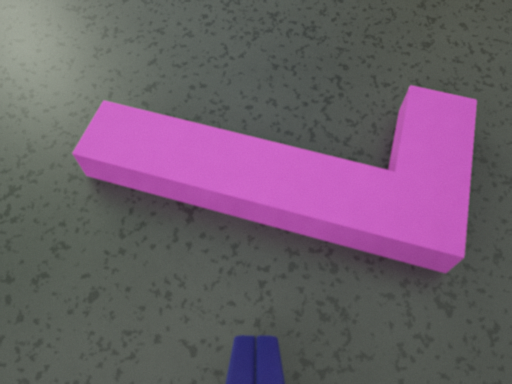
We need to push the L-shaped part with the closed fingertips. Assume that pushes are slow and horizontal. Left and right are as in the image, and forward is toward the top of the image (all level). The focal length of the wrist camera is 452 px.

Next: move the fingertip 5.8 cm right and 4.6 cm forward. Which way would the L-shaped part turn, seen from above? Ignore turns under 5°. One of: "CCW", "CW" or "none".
CCW

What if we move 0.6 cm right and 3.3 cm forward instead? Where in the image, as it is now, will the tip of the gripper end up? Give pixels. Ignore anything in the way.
(277, 230)

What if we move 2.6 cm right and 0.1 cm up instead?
(358, 348)

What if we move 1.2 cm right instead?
(301, 349)
